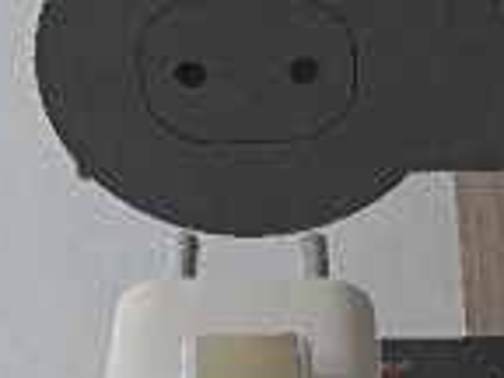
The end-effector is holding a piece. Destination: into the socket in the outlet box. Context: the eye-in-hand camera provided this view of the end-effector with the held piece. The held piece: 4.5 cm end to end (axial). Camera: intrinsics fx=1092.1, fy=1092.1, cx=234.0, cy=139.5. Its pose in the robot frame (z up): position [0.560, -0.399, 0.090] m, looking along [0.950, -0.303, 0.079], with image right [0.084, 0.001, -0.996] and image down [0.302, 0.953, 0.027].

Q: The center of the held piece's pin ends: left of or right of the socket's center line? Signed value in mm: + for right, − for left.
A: 1.8
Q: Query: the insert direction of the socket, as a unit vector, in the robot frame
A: [0.59, -0.81, 0.00]
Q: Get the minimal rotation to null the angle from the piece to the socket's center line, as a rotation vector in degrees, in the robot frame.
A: [1, 0, 3]
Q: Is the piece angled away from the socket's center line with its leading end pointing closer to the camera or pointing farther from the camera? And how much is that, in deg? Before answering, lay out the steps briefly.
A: If it were straight, the piece would be seen about 41° from end-on
It's seen about 44° from end-on
Its back end leans 44 - 41 = 3° farther from the camera, so its leading end points closer to the camera
So: closer, 3°
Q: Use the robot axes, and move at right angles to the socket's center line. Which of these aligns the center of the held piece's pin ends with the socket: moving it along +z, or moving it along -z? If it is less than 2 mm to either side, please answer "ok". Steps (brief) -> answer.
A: Move right ≈ -1.8 mm, along [0.09, 0.07, -0.99]
Move farther from the camera ≈ -8.6 mm, along [0.80, 0.59, 0.11]
z: -1.8 × -0.99 + -8.6 × 0.11 = 0.8 mm
So: ok
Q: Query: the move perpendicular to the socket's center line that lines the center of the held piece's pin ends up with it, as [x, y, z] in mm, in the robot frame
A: [-7.1, -5.2, 0.8]
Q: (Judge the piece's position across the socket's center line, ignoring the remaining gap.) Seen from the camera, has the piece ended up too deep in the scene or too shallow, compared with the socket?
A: Too deep
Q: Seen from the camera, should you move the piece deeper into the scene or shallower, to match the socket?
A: Shallower
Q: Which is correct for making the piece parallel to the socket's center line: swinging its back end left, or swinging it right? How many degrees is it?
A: left, 1°
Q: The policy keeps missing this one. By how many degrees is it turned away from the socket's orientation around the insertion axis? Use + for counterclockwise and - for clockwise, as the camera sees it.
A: -3°
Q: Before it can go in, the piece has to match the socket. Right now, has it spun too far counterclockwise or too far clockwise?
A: clockwise
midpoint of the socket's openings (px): x=247, y=72
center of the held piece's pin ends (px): x=248, y=239
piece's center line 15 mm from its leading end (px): x=246, y=315
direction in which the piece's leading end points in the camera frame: [0.03, -0.63, 0.77]
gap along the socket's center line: 32.2 mm
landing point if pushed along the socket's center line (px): x=255, y=115
